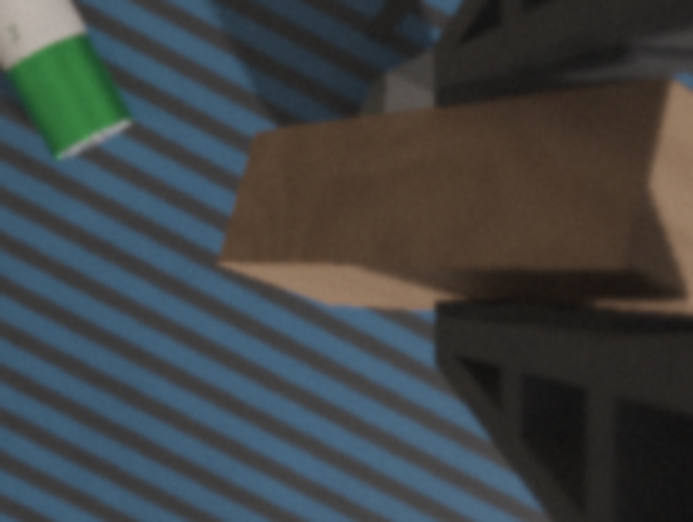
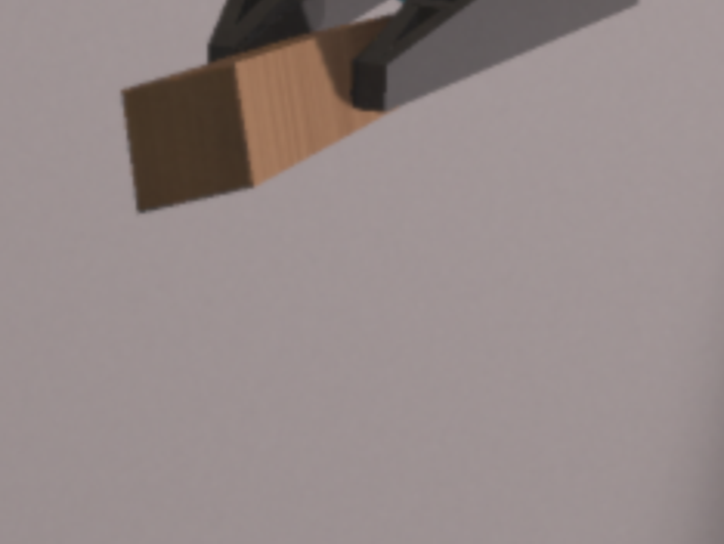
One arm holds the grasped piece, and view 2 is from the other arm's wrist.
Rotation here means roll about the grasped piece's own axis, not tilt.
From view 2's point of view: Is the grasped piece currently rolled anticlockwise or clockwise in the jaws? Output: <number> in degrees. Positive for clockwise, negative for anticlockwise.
-18

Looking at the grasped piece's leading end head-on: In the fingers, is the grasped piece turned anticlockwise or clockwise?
Anticlockwise

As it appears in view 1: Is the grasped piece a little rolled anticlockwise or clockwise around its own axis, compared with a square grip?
Clockwise
